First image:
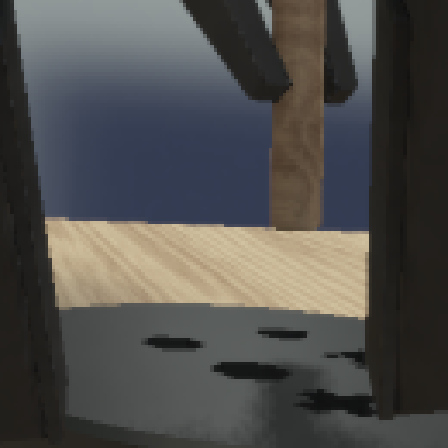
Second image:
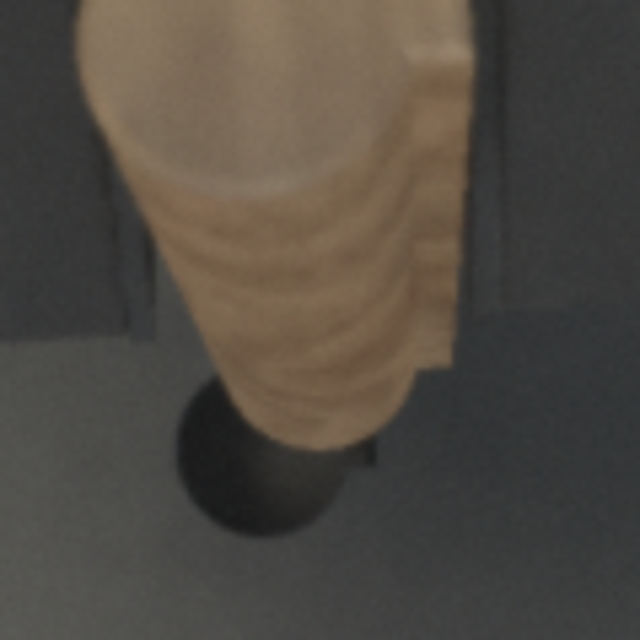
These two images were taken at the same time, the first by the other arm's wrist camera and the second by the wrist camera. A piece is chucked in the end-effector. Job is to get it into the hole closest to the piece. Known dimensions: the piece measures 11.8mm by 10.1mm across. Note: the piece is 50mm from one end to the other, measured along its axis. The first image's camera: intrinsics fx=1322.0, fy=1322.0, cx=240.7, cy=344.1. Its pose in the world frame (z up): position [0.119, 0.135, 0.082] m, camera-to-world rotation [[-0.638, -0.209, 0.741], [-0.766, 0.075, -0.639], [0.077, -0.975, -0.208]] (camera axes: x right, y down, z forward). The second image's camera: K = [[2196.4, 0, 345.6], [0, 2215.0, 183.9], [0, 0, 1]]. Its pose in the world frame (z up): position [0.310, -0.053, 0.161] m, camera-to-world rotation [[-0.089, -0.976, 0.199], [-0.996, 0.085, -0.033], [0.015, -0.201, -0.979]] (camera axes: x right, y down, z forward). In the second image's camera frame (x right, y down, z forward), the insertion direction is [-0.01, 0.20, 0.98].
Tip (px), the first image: (294, 229)
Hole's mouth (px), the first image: (281, 333)
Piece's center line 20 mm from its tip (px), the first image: (295, 133)
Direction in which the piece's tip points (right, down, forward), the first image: [0.00, 0.98, 0.18]
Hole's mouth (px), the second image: (262, 449)
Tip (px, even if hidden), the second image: (319, 351)
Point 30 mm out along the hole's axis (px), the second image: (247, 395)
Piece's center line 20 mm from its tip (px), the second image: (298, 261)
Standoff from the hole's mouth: 21.8 mm
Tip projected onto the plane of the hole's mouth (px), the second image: (318, 397)
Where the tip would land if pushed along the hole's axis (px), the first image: (286, 329)
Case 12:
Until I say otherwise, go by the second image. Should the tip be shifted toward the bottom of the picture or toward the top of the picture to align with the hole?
Down
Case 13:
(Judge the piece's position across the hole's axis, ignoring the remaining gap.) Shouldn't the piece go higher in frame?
No
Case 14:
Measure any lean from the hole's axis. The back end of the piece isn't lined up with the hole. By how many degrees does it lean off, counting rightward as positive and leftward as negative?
-3°
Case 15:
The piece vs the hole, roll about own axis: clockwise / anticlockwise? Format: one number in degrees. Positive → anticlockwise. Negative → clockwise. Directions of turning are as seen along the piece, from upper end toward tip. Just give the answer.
0
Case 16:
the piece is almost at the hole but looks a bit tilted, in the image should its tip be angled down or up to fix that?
its tip should be angled up.
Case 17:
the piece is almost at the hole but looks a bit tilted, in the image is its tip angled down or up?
its tip is angled down.
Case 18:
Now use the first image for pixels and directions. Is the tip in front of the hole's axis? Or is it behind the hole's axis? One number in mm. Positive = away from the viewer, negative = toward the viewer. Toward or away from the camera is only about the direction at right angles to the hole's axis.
+4.6
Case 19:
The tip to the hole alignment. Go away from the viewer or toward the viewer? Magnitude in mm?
Toward, 4.6 mm
